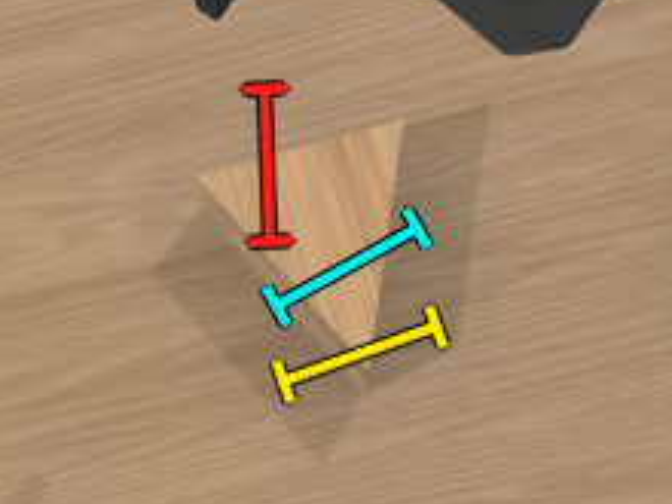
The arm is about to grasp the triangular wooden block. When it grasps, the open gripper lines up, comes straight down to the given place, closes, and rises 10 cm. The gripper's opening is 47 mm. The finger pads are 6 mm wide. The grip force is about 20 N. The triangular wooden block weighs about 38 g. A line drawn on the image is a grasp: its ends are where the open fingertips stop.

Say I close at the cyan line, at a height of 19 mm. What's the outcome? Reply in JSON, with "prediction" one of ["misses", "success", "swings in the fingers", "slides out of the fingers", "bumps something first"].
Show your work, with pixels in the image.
Open fingertips: (276, 306) and (417, 228)
Way in: clear.
The fingers overlap it by 11 mm from their tips.
Width at the pads: 32 mm
Once gripped, the pads press on it about 25° from head-on.
Weight: about 38 g
Center of mass: (322, 235), 13 mm horizontally from the middle of where it's gripped
The pads can hold that.
Answer: {"prediction": "success"}
